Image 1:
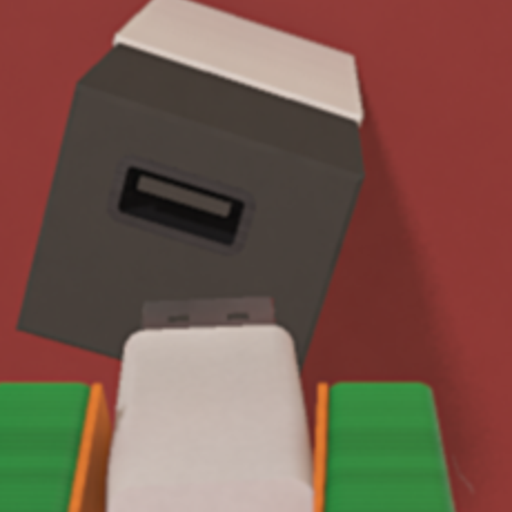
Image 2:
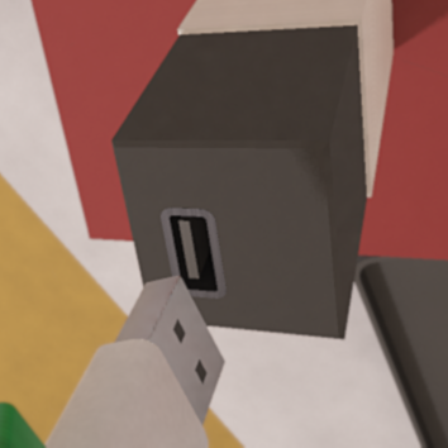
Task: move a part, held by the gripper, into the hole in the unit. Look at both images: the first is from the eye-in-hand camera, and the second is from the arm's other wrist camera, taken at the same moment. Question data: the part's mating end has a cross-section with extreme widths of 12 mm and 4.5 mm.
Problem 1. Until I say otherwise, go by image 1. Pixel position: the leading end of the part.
(209, 321)
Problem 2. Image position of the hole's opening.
(181, 206)
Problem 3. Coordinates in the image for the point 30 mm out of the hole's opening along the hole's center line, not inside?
(151, 285)
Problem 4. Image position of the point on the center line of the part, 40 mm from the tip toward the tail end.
(213, 504)
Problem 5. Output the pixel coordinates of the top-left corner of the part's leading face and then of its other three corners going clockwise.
(143, 300), (272, 295), (274, 341), (146, 346)
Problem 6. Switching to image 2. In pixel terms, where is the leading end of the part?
(185, 321)
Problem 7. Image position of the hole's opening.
(193, 254)
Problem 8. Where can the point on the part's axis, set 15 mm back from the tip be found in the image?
(144, 416)
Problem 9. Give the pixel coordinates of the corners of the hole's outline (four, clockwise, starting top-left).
(168, 214), (206, 216), (218, 292), (182, 289)
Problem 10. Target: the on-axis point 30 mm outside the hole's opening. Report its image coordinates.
(124, 424)
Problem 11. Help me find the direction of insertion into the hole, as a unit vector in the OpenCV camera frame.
[0.37, -0.51, 0.78]
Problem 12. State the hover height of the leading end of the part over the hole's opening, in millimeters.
19 mm
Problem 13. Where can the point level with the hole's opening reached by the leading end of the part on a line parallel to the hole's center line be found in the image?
(224, 220)
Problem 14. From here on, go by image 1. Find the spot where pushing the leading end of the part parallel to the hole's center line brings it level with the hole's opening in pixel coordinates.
(222, 266)
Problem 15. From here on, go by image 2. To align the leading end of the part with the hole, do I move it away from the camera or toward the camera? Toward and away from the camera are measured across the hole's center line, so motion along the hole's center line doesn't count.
Away
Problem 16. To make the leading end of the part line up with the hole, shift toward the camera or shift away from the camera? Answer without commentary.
Away
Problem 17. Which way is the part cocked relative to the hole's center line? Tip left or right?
Right
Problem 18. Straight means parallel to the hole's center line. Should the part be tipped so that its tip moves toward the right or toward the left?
Its tip should move toward the left.
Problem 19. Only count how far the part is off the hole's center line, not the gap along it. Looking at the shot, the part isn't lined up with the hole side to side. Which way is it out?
Right
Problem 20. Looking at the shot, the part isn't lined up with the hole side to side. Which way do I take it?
Left
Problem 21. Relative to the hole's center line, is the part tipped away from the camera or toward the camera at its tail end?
Toward
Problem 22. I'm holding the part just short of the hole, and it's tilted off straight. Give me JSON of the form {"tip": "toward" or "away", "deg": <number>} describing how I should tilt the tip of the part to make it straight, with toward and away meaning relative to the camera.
{"tip": "toward", "deg": 4}
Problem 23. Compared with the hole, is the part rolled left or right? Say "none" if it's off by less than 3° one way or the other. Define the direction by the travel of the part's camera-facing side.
Left
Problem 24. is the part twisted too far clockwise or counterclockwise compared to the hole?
counterclockwise
